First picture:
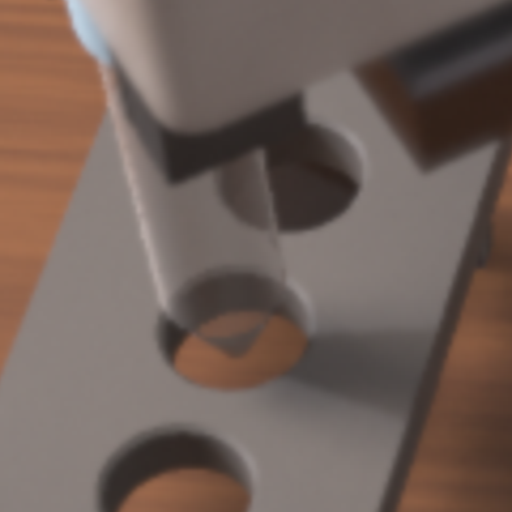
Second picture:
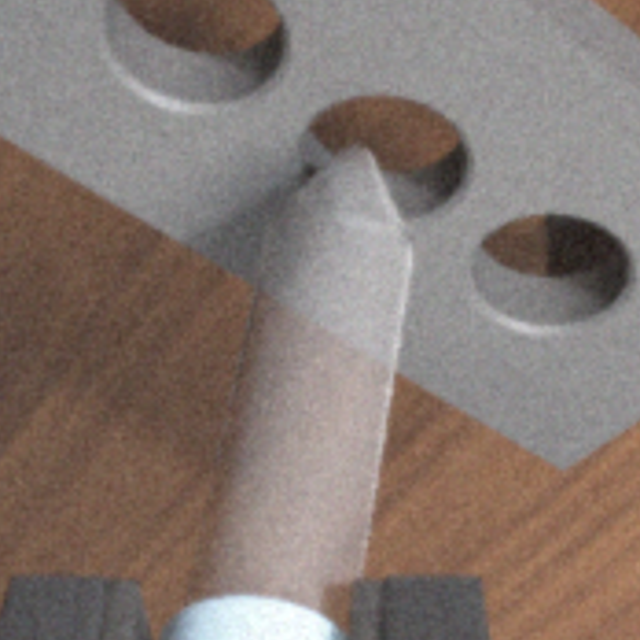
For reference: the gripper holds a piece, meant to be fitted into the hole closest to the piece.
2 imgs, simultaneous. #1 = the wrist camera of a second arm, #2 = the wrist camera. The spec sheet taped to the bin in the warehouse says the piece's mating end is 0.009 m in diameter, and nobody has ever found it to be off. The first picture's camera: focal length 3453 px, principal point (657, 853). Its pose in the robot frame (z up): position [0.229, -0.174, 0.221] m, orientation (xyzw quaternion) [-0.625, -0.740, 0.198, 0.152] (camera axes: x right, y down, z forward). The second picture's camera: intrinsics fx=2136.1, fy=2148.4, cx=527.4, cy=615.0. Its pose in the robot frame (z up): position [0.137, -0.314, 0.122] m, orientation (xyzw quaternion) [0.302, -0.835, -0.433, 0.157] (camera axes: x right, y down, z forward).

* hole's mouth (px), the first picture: (235, 327)
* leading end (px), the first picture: (236, 345)
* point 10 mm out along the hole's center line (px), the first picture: (217, 238)
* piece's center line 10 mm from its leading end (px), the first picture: (218, 267)
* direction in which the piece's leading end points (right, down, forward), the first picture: [0.01, 0.41, 0.91]
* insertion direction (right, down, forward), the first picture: [0.02, 0.48, 0.88]
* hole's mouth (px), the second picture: (383, 165)
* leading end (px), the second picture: (355, 159)
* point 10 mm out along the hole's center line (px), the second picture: (376, 280)
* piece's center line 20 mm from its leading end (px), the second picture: (311, 393)
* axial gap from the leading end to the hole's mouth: 0.2 mm
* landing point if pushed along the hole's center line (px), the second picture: (356, 156)
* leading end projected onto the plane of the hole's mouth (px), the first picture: (236, 347)

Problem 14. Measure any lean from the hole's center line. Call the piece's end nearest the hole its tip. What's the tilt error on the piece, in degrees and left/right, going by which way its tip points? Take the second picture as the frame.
4.7° right

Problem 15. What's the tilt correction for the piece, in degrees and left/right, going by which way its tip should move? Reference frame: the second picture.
4.7° left

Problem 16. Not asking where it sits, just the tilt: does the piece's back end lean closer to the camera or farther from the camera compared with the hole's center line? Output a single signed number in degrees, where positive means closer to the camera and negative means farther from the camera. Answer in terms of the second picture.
+1.3
